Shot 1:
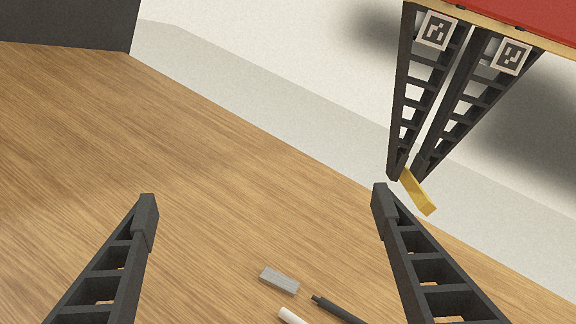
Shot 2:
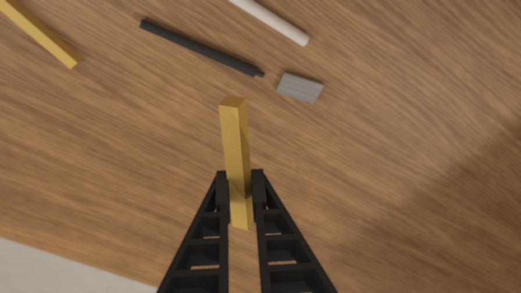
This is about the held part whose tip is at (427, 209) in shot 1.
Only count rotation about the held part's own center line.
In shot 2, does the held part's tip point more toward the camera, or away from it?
toward
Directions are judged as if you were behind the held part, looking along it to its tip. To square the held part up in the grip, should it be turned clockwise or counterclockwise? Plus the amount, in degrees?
clockwise, 25 degrees
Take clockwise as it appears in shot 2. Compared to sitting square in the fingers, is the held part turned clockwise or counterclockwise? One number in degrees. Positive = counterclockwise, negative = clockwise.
-25
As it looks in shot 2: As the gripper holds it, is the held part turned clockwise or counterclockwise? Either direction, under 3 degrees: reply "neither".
clockwise
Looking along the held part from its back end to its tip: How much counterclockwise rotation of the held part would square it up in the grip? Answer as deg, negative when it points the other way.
-25
